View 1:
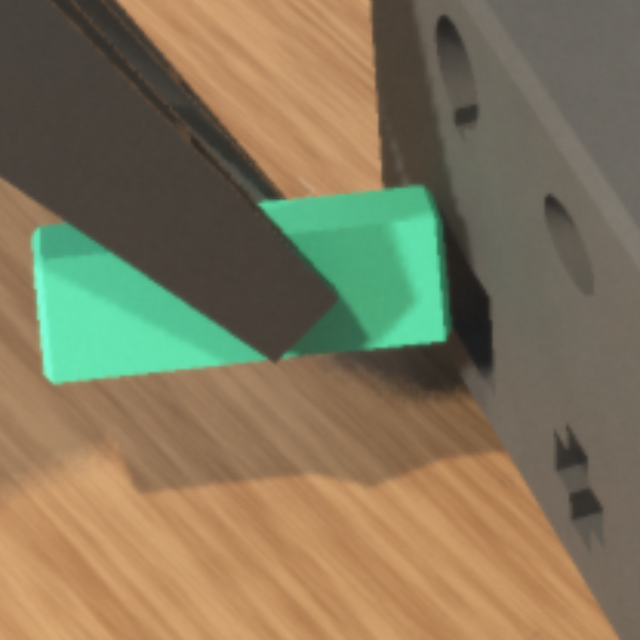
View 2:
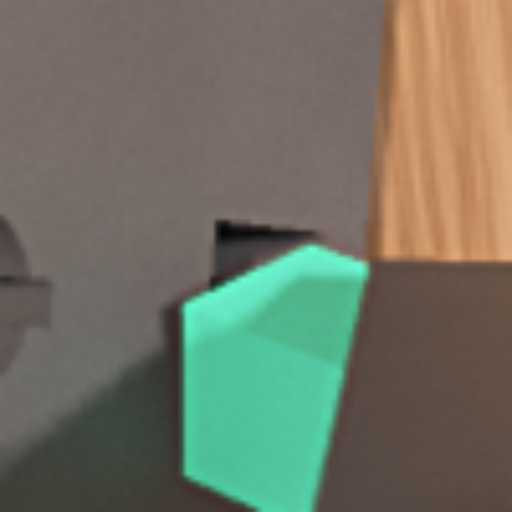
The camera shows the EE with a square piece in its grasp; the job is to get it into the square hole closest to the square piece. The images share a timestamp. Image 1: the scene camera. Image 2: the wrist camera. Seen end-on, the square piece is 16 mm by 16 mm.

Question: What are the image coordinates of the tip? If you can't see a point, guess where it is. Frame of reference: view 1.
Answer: (441, 261)
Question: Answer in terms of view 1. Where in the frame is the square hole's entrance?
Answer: (470, 310)
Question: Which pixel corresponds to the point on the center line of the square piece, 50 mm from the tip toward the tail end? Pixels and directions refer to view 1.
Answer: (49, 303)
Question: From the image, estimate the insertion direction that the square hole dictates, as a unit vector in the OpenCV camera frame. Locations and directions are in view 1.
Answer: [0.93, -0.23, 0.28]
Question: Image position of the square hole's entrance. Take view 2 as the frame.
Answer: (265, 319)
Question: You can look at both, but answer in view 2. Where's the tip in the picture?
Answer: (239, 355)
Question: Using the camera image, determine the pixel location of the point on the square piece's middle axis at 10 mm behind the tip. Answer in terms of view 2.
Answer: (329, 392)
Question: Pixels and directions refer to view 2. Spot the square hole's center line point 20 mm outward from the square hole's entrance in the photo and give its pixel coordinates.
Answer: (457, 333)
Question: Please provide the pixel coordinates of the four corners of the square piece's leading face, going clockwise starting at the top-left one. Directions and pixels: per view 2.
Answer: (183, 308), (294, 255), (291, 399), (184, 457)
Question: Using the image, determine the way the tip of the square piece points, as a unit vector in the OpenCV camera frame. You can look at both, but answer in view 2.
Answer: [-0.72, -0.33, 0.61]
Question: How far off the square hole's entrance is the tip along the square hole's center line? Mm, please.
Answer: 2.4 mm
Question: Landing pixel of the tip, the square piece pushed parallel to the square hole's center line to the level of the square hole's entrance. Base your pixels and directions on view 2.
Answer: (218, 353)
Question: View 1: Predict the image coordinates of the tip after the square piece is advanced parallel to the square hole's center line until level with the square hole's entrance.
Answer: (458, 256)
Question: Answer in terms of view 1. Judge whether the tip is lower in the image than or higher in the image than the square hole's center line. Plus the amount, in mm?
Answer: Higher, 7.0 mm
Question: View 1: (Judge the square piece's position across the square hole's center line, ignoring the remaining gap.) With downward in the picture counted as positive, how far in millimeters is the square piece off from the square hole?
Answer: -7.0 mm
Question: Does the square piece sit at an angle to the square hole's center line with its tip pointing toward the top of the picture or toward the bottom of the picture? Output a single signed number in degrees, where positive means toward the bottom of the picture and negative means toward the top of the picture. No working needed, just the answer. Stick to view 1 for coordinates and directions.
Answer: 9
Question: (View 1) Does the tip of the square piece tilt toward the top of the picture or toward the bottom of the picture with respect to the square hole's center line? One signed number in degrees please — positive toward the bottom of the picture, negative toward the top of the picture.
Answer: 9
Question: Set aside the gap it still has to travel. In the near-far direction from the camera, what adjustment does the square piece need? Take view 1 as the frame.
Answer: Move it farther from the camera.
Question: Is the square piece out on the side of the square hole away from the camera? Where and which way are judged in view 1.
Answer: No
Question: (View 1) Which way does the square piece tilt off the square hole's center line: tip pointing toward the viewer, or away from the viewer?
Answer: Toward
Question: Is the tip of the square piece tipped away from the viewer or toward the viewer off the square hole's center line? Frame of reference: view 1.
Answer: Toward
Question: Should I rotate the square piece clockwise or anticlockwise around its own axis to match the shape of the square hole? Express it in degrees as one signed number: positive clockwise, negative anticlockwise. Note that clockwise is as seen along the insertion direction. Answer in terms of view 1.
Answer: 22
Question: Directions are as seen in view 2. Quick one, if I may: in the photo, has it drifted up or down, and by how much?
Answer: Down, 3.4 mm
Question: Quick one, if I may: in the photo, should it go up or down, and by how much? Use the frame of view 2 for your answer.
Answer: Up, 3.4 mm
